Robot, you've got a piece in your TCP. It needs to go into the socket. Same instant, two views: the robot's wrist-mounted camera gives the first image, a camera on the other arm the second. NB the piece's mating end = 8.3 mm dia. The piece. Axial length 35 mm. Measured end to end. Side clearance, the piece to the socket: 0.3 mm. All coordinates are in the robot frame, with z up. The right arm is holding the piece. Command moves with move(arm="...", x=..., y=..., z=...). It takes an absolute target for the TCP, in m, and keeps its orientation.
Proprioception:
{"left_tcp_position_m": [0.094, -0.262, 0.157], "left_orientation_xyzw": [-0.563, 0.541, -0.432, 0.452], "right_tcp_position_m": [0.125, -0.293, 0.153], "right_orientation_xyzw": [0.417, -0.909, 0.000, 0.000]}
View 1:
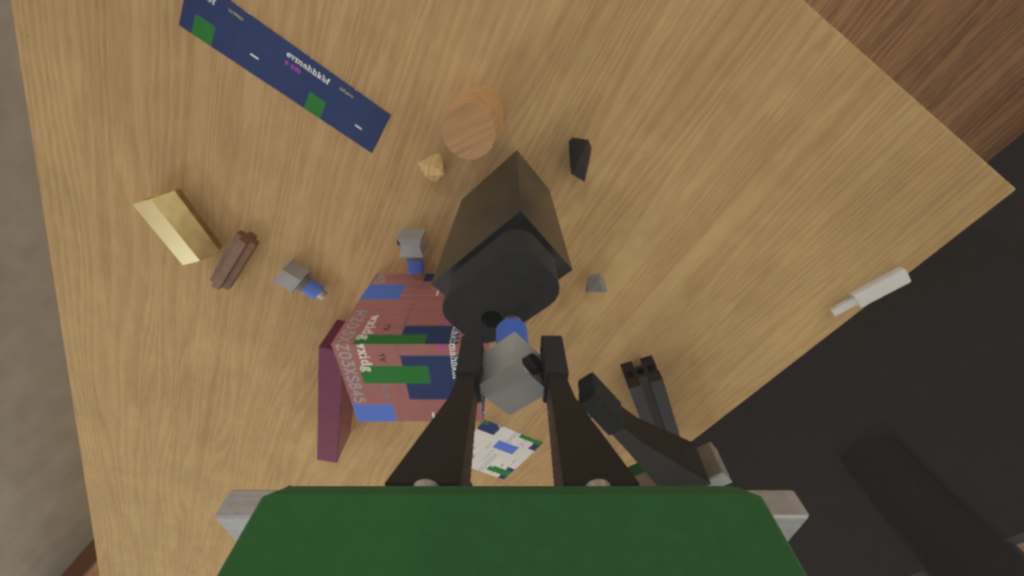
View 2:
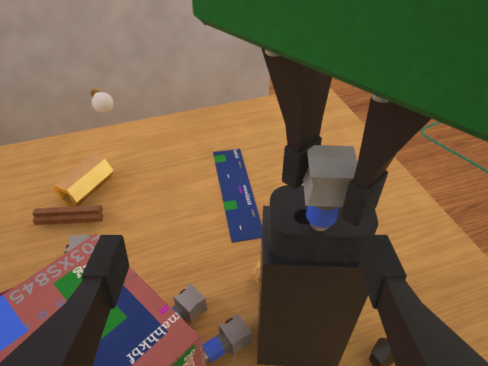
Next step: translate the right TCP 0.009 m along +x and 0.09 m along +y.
move(arm="right", x=0.134, y=-0.203, z=0.153)

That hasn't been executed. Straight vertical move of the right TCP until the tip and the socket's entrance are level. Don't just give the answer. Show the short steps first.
Now at [0.125, -0.293, 0.153]
Move by [0.000, 0.000, -0.002]
x: 0.125 + 0.000 = 0.125
y: -0.293 + 0.000 = -0.293
z: 0.153 - 0.002 = 0.151
=> move(arm="right", x=0.125, y=-0.293, z=0.151)
